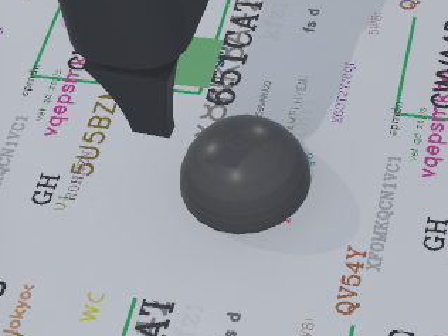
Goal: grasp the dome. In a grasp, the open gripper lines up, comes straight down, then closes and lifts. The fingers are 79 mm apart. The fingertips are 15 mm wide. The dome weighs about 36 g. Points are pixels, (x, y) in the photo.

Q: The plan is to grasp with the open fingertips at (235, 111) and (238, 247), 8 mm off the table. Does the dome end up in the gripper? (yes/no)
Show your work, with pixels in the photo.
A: Way in: clear.
The fingers overlap it by 22 mm from their tips.
Width at the pads: 57 mm
Once gripped, the pads press on it about 20° from head-on.
Weight: about 36 g
Center of mass: (243, 165), 3 mm horizontally from the middle of where it's gripped
The pads can hold that.
Answer: yes
